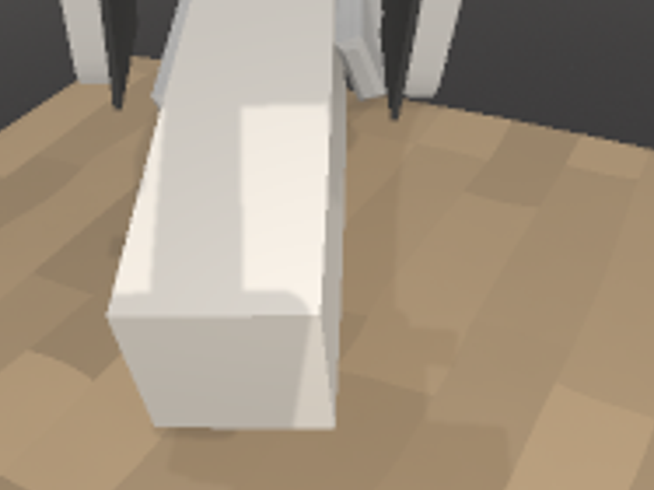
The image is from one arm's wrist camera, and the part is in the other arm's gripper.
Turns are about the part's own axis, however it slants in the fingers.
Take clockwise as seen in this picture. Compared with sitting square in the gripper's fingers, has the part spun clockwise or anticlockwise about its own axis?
clockwise
